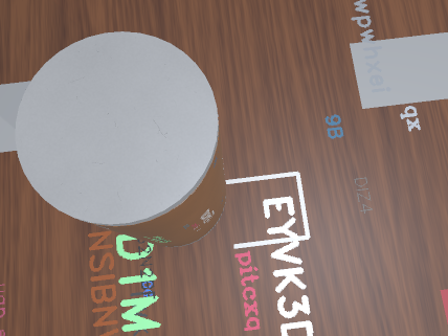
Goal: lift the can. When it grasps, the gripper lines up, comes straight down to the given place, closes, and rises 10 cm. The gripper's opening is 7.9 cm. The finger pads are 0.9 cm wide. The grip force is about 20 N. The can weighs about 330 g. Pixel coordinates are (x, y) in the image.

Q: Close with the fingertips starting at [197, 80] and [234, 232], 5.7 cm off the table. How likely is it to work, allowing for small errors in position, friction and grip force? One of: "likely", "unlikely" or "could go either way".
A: could go either way
